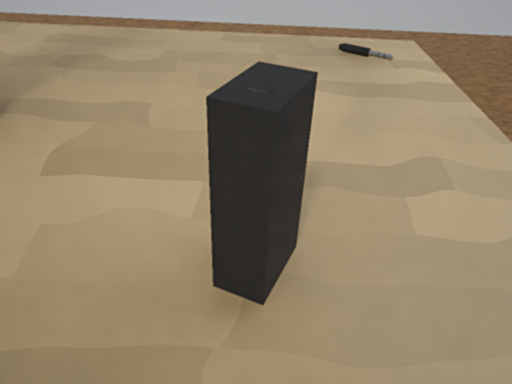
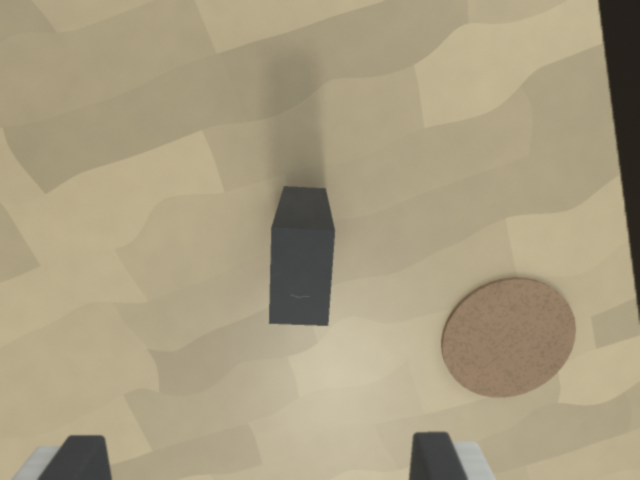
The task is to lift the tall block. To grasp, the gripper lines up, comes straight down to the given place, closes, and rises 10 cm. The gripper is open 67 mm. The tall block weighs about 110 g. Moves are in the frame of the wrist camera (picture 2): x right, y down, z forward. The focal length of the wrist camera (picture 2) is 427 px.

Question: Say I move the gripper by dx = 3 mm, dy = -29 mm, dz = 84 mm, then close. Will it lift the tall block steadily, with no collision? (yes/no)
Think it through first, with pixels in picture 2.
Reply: Open fingertips: (216, 289) and (375, 289)
Their height above the table: 104 mm
Way in: clear.
Between the pads: nothing. They close 6 mm short of it.
Answer: no

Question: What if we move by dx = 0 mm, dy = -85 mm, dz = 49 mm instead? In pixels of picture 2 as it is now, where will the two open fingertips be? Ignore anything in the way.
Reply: (181, 135) and (379, 137)

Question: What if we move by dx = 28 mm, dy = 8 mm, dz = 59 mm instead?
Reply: (269, 399) and (453, 397)

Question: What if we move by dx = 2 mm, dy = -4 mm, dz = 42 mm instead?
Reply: (181, 383) and (388, 381)

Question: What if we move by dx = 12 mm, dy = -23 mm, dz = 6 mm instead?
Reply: (175, 355) and (456, 354)

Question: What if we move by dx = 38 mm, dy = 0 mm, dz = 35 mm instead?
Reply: (292, 405) and (510, 403)

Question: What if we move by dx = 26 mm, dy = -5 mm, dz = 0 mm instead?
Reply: (226, 441) and (522, 438)

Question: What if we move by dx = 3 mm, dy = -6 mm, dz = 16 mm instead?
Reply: (152, 409) and (409, 407)
